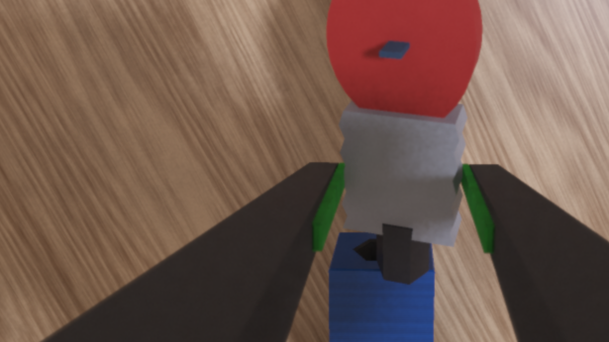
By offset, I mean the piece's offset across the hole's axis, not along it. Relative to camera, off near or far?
Near

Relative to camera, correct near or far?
Far

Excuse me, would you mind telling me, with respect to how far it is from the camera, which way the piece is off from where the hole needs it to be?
Too near the camera

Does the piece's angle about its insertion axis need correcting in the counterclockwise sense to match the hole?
Yes.

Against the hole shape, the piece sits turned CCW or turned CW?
CW

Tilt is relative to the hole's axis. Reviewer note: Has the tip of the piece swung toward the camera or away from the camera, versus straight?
The tip has swung 15° away from the camera.

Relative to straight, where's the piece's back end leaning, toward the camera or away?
It's leaning toward the camera.

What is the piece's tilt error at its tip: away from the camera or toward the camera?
The tip is off by 15° away from the camera.

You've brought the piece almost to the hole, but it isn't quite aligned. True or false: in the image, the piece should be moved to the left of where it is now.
True

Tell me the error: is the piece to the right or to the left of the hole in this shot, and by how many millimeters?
To the right, 5.0 millimeters

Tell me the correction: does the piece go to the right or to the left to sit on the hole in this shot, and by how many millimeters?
To the left, 5.0 millimeters
